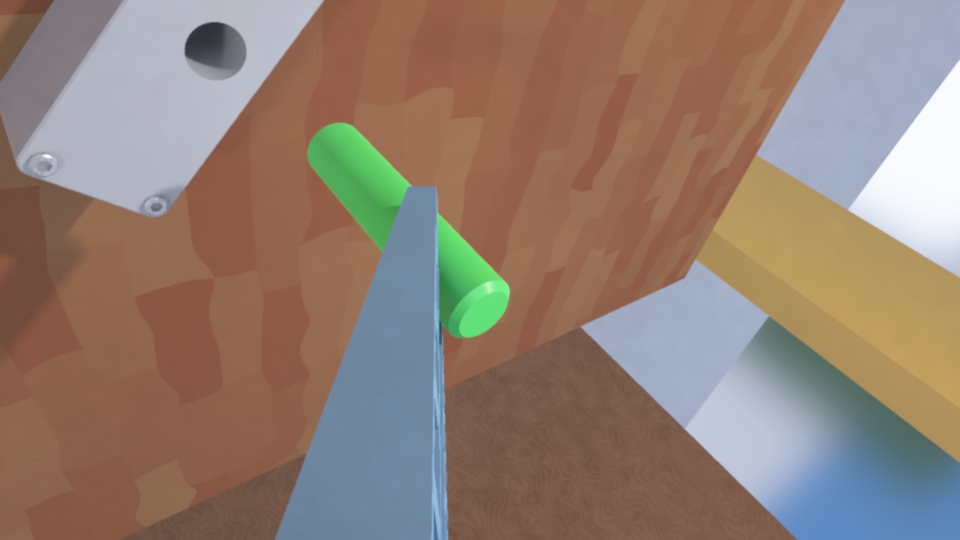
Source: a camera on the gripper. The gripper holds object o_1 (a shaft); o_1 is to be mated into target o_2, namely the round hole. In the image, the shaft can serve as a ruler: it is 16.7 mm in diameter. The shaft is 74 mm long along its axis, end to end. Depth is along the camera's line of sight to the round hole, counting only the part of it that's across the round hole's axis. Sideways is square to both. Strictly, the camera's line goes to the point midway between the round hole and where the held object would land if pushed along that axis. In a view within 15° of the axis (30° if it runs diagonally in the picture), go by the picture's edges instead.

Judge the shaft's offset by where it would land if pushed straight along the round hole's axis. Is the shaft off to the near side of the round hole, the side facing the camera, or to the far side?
far

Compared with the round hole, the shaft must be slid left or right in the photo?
Left
